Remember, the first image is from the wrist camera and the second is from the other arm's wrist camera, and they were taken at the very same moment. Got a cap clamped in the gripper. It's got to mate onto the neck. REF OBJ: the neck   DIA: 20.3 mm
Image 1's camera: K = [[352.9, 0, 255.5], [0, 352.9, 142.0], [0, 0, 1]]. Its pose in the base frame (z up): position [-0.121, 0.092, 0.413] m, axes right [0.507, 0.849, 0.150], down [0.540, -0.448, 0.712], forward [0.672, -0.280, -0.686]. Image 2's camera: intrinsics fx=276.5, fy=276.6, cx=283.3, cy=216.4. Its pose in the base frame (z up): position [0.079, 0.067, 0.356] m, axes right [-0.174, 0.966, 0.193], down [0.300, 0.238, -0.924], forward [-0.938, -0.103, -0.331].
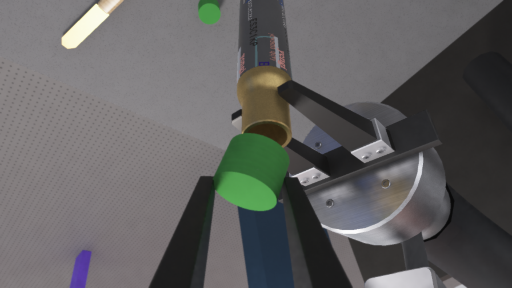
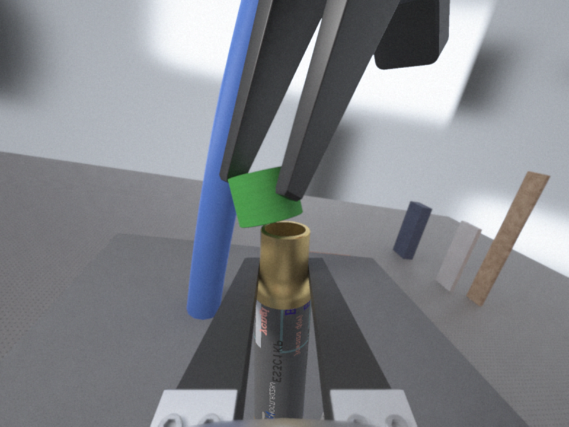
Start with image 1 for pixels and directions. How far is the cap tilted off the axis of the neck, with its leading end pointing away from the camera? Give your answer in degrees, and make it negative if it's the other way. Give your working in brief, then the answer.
Leading end at (259, 153)
10 mm back along its center line: (251, 173)
If it were straight, that would be at (259, 174)
The difference has a component of 0.1 px farther from the camera
At about 1.45 px/mm, that's 0.1 / 1.45 = 0.1 mm
Its rear end leans asin(0.1 / 10) = 1° that way, so its leading end points closer to the camera
Final answer: -1
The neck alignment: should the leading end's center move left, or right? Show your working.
Leading end at (259, 153), neck at (266, 137)
Gap along the axis ≈ 4.4 mm
Pushed straight on, it lands at (259, 145)
Its miss has a component of 7.9 px left
Scale that way ≈ 2.46 px/mm
Offset = 7.9 / 2.46 = 3.2 mm
Final answer: Right
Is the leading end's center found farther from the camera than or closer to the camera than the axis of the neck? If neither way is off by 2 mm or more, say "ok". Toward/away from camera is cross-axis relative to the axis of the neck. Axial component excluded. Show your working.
Image 1: leading end at (259, 153), neck at (266, 137)
Image 2: leading end at (271, 219), neck at (285, 228)
Let g be the gap along the axis, d the offset away from image 1's camera, and s the offset to the right in image 1
s ≈ -3.2 mm
In image 1 it looks 6.5 mm out along the axis: 0.77 g + 0.64 d + 0.01 s = 6.5
In image 2 it looks 3.4 mm out along the axis: 0.94 g - 0.28 d - 0.21 s = 3.4
Solving: g = 4.4 mm, d = 4.9 mm
Final answer: Farther
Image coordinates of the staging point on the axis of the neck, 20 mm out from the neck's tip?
(268, 179)
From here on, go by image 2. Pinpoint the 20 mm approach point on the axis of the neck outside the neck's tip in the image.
(287, 179)
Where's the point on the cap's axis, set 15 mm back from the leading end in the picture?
(262, 181)
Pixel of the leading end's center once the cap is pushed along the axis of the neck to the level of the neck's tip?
(271, 229)
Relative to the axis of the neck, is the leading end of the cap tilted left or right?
Right
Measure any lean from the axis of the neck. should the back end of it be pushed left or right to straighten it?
right
